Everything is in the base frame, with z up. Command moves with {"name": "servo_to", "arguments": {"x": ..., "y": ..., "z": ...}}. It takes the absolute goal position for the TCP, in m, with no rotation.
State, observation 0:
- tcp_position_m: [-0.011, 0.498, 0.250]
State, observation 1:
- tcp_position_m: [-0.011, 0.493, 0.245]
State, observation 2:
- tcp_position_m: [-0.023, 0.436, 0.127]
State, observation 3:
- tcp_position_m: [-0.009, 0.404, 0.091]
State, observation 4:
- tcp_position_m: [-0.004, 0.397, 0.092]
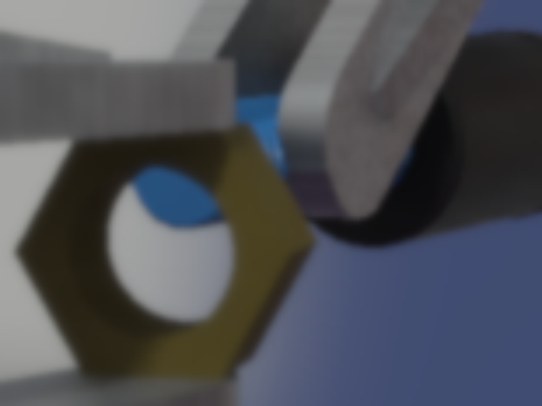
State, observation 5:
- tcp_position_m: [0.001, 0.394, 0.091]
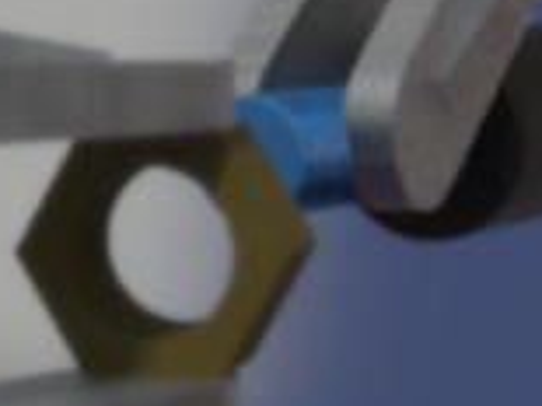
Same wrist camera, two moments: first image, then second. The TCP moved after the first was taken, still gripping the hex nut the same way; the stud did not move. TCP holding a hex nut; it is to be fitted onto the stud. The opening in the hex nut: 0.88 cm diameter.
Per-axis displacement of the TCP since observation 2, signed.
[0.024, -0.042, -0.036]

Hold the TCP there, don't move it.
{"name": "servo_to", "arguments": {"x": 0.001, "y": 0.394, "z": 0.091}}
